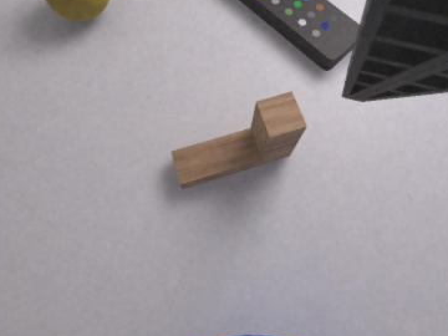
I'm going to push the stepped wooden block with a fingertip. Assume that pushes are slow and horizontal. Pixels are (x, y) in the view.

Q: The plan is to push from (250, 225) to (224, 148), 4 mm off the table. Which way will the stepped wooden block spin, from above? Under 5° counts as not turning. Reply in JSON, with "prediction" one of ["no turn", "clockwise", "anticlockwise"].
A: {"prediction": "clockwise"}
